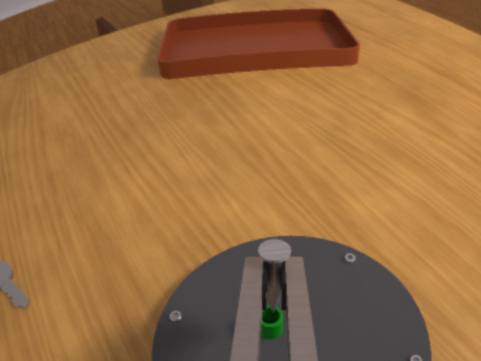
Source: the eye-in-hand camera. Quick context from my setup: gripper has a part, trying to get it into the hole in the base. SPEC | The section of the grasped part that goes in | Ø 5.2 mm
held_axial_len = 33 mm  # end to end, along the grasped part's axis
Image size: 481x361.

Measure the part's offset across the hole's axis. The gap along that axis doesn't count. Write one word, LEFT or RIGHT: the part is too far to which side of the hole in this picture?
RIGHT
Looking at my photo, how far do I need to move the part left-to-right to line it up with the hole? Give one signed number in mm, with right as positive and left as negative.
-1.3 mm
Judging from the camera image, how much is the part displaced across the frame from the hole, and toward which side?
1.3 mm toward the right
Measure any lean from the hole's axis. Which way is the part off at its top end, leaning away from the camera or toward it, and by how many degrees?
Away from the camera, 9°
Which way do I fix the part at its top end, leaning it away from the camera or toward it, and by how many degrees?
Toward the camera, 9°
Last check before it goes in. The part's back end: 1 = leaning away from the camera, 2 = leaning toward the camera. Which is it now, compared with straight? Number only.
1
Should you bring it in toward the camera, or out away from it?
Out away from it
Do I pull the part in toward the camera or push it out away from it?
Push it out away from the camera, 4.0 mm.
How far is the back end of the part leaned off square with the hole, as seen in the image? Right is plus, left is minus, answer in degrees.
2°
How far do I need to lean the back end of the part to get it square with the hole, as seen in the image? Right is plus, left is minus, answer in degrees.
-2°
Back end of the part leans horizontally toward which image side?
Right
